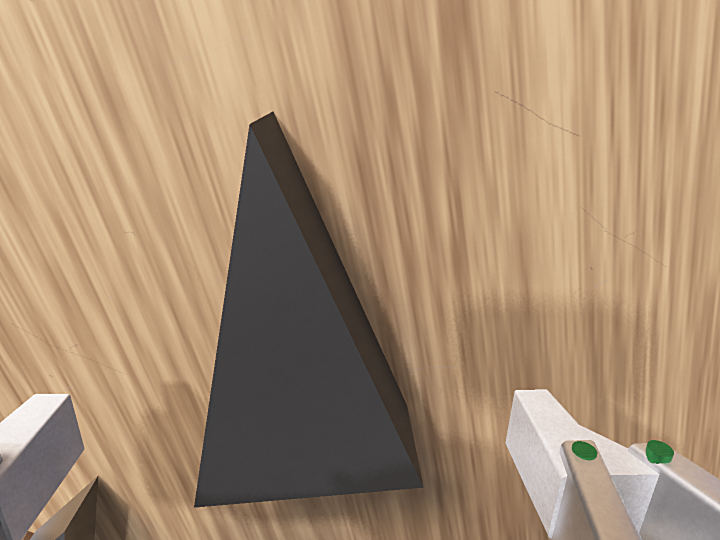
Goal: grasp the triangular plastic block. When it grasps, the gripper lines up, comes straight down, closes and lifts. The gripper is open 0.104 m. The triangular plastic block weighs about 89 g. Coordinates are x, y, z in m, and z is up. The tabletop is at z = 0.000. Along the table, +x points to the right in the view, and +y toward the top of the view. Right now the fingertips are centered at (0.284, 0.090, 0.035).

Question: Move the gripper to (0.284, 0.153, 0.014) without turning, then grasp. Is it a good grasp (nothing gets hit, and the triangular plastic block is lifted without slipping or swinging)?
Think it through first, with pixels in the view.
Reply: Open fingertips: (57, 137) and (511, 144)
Their height above the table: 0.014 m
Way in: clear.
The fingers overlap it by 0.020 m from their tips.
Width at the pads: 0.008 m
Once gripped, the pads press on it about 20° from head-on.
Weight: about 89 g
Center of mass: (299, 360), 0.056 m horizontally from the middle of where it's gripped
The pads can hold that.
Answer: Yes.

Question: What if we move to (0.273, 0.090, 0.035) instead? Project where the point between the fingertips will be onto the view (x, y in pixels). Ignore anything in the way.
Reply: (252, 421)
